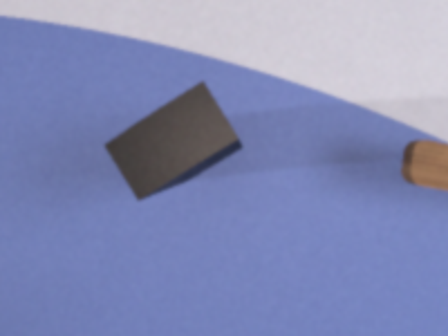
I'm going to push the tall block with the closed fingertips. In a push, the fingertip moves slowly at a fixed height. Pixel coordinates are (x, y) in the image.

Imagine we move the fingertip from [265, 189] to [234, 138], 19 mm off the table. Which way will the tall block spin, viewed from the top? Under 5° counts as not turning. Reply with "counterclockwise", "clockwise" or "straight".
counterclockwise
